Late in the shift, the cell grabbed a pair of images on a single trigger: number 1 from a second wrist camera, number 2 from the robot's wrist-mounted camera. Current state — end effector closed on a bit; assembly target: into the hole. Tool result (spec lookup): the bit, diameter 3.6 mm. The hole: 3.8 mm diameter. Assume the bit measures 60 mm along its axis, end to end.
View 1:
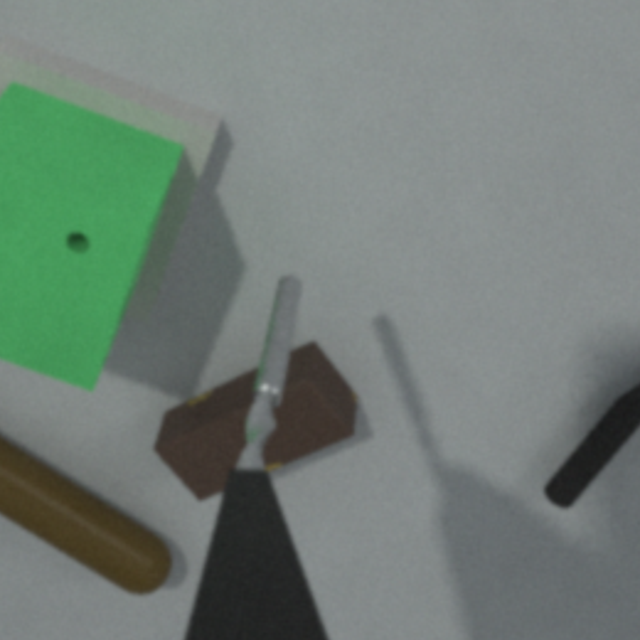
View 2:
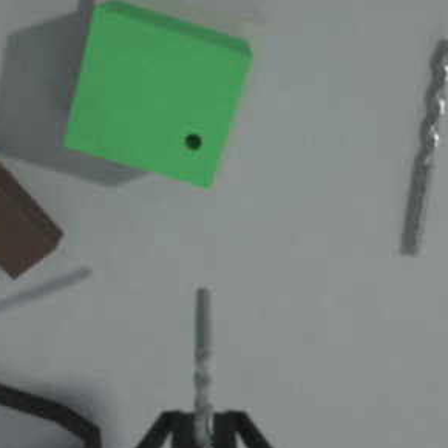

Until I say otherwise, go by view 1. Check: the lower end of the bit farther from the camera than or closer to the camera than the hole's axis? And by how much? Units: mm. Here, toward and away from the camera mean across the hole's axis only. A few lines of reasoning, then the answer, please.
View 1: leading end at [290, 284], hole at [78, 242]
View 2: leading end at [202, 293], hole at [193, 142]
Let g be the gap along the axis, d the offset away from view 1's camera, and s the offset to the right in view 1
s ≈ 32.0 mm
In view 1 it looks -8.6 mm out along the axis: 0.58 g + 0.8 d - 0.13 s = -8.6
In view 2 it looks 7.2 mm across the axis (right is positive): -0.99 d - 0.14 s = 7.2
Solving: g = 8.6 mm, d = -11.8 mm
So: 11.8 mm closer

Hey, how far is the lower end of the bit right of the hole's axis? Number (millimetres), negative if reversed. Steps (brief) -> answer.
Leading end at [290, 284], hole at [78, 242]
Gap along the axis ≈ 8.7 mm
Pushed straight in, it lands at [296, 252]
Its miss has a component of 209.1 px right
Scale that way ≈ 6.54 px/mm
Offset = 209.1 / 6.54 = 32.0 mm
So: 32.0
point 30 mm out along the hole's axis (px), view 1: [18, 359]
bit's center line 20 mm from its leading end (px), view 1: [273, 365]
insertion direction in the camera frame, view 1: [0.14, -0.54, 0.83]
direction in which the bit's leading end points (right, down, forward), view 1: [0.14, -0.52, 0.84]
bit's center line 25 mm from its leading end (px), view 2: [203, 348]
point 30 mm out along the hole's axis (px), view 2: [187, 181]
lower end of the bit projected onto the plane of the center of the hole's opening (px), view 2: [203, 278]

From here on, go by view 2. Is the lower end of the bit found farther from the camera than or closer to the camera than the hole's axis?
farther

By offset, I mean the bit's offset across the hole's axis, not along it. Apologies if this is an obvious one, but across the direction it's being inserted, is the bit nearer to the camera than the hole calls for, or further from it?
further
